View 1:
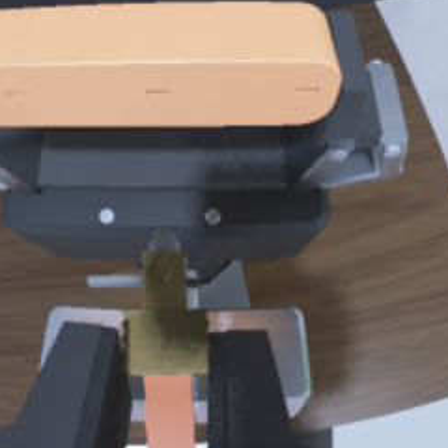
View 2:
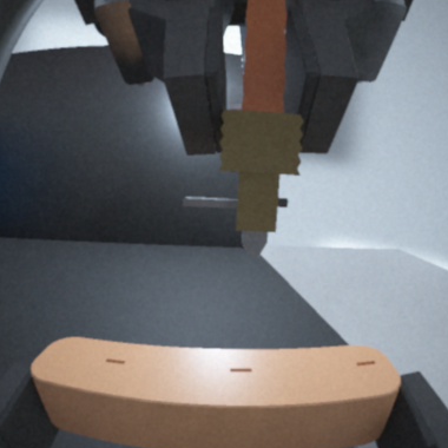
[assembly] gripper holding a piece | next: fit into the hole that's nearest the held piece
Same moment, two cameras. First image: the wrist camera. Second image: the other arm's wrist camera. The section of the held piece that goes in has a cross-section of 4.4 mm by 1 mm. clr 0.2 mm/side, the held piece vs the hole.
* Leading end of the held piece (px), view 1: (164, 229)
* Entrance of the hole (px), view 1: (158, 92)
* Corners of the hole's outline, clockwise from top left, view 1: (145, 90), (170, 90), (170, 94), (146, 94)
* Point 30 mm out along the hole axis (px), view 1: (149, 242)
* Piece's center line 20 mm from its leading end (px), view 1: (167, 349)
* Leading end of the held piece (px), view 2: (253, 256)
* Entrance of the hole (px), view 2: (240, 370)
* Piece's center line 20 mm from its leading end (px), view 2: (260, 138)
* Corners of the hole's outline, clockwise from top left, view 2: (229, 368), (251, 368), (252, 371), (229, 371)
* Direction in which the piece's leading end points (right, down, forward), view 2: [-0.05, 0.98, 0.21]
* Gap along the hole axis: 26.5 mm
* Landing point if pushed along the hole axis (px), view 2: (250, 378)
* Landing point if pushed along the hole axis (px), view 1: (169, 101)

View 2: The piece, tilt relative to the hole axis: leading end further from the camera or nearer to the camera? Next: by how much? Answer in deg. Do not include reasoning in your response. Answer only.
0 degrees

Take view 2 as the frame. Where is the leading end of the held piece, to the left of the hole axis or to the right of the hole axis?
Right

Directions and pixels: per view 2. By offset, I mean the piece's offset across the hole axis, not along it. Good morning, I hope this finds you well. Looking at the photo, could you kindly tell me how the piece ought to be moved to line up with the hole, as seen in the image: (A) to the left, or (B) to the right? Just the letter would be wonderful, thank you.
A

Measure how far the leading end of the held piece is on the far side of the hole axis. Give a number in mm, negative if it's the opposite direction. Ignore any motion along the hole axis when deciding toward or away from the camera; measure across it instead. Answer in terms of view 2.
-2.7

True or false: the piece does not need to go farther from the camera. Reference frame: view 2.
False
